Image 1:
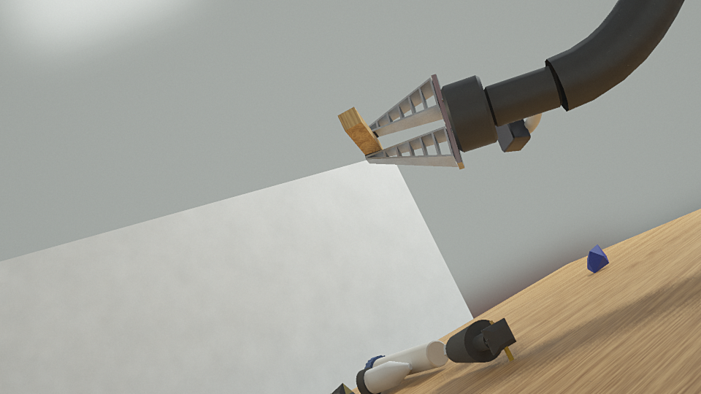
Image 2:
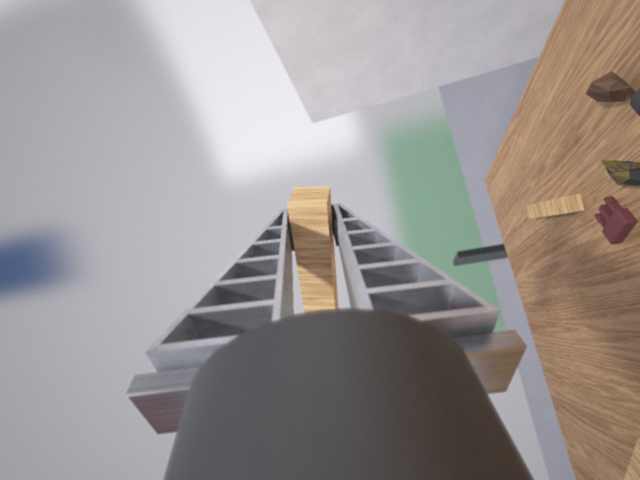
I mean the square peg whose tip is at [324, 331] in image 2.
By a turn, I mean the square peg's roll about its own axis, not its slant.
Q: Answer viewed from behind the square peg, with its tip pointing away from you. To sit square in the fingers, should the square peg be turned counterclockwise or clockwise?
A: counterclockwise

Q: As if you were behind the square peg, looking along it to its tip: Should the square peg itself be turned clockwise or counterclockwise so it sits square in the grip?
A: counterclockwise

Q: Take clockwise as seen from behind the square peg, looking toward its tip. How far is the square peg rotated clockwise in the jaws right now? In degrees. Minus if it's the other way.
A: 10.9
